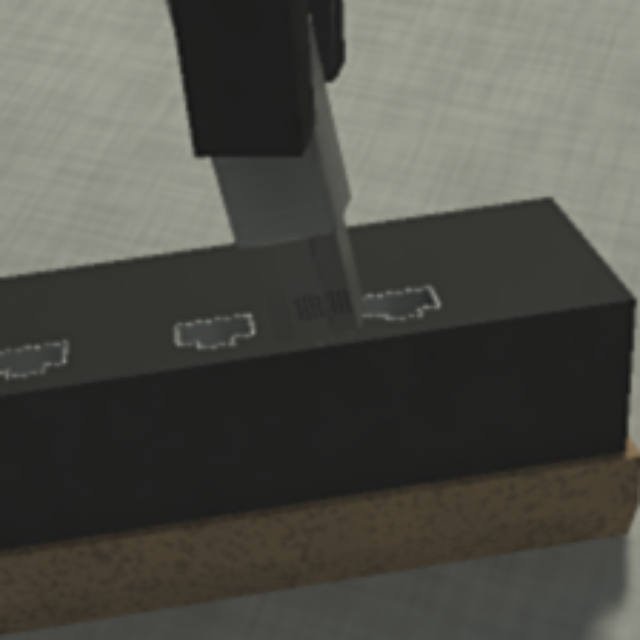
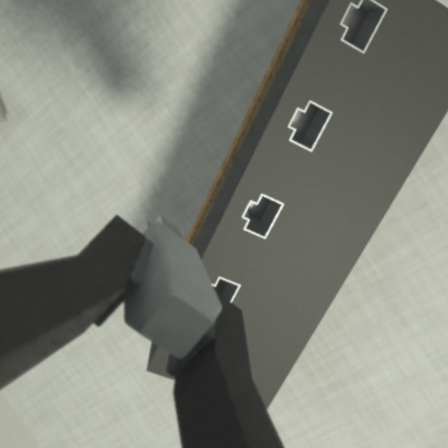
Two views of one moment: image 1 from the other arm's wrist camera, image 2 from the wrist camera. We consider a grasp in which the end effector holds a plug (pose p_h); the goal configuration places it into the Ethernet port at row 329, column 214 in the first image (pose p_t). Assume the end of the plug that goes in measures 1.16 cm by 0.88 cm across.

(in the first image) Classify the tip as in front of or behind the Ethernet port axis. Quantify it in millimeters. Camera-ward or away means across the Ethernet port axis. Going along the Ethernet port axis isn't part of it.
In front, 27.3 mm
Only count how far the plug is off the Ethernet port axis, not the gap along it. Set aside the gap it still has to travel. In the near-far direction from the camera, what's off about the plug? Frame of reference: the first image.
It's too near the camera.
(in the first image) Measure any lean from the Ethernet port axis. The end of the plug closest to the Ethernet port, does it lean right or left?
It leans right.
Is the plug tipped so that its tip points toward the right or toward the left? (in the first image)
Its tip points toward the right.
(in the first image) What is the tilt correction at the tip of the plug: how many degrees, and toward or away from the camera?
7° away from the camera
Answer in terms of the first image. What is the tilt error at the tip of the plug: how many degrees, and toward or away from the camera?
7° toward the camera
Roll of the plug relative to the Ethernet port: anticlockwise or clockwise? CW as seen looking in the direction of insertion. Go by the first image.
Clockwise
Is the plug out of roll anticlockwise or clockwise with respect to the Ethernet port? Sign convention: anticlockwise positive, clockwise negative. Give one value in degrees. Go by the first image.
-16
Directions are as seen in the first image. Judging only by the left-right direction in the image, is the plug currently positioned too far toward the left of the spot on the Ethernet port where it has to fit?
No
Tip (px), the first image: (323, 328)
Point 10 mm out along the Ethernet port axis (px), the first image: (204, 273)
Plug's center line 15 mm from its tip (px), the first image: (296, 225)
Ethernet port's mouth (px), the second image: (263, 216)
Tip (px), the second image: (156, 237)
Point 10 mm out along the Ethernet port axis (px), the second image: (267, 227)
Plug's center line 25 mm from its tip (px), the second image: (163, 269)
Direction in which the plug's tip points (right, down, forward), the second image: [-0.27, -0.31, 0.91]
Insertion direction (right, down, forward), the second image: [-0.12, -0.38, 0.92]
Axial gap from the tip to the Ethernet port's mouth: 11.2 mm
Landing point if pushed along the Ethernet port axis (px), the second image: (159, 224)
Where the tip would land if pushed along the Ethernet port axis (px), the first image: (330, 398)
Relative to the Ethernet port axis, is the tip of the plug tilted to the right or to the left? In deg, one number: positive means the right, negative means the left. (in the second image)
-9
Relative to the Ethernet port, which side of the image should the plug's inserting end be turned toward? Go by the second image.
Right
